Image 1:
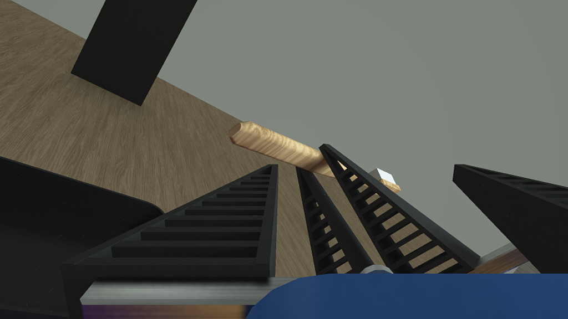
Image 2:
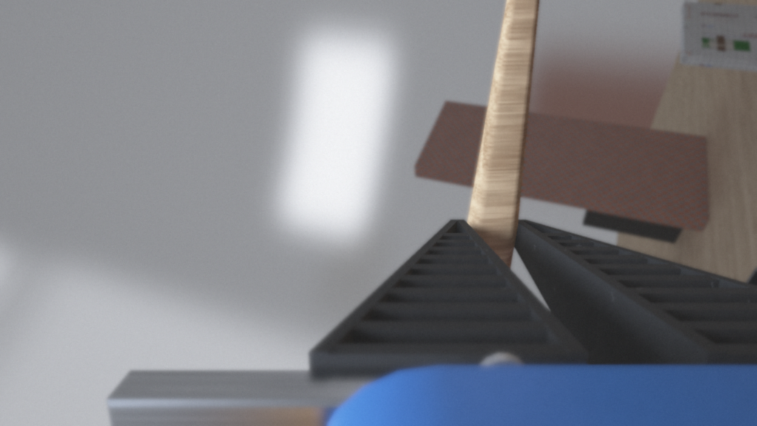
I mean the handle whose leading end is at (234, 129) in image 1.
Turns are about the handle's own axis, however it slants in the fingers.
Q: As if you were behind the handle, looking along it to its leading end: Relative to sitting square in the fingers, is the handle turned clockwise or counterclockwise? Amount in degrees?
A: 5° counterclockwise
